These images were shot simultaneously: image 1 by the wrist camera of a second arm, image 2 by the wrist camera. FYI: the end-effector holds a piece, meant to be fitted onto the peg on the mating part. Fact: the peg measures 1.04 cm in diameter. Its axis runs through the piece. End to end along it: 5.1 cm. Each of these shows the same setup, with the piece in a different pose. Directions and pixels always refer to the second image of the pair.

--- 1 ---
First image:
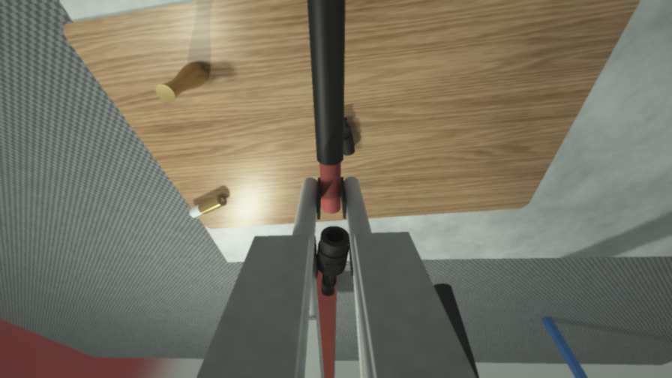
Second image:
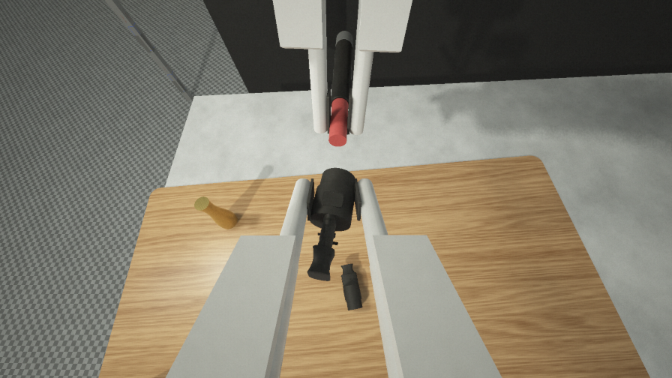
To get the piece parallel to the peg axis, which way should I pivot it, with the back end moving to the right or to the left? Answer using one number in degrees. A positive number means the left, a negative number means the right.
-7
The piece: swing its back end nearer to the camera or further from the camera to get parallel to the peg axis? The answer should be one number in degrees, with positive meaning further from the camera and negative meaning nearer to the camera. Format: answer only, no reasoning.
1
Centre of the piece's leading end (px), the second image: [338, 177]
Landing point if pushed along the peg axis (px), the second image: [340, 143]

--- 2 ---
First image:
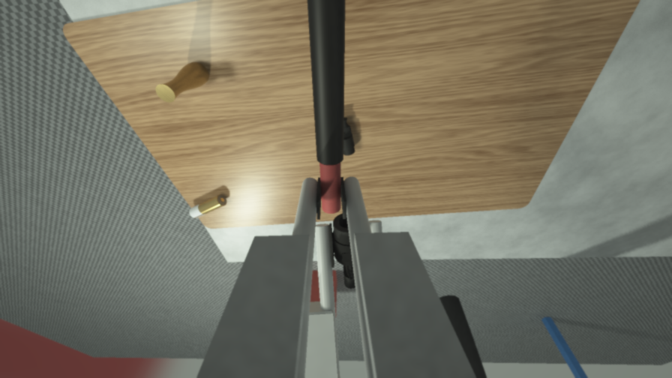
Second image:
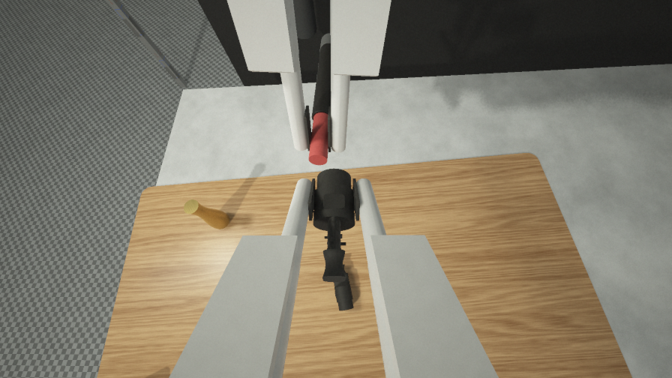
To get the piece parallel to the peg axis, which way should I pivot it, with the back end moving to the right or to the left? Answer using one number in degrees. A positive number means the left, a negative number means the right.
3
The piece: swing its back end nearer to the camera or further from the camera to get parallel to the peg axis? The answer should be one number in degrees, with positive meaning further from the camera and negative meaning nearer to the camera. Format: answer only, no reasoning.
3
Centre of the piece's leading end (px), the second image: [334, 177]
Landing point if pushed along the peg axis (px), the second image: [335, 160]

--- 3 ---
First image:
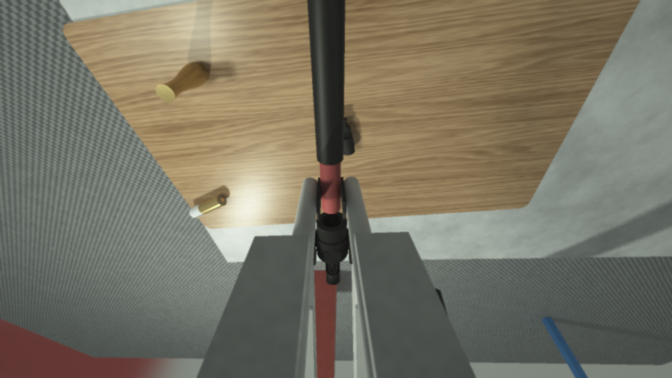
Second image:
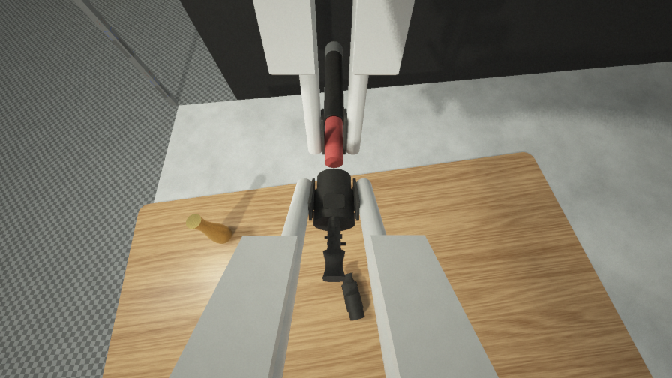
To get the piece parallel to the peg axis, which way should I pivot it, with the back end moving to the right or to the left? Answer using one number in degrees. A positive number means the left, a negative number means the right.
0
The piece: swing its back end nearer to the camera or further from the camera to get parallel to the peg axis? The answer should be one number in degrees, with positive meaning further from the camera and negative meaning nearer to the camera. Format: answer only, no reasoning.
0
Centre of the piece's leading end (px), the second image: [334, 177]
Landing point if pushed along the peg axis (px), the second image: [334, 162]
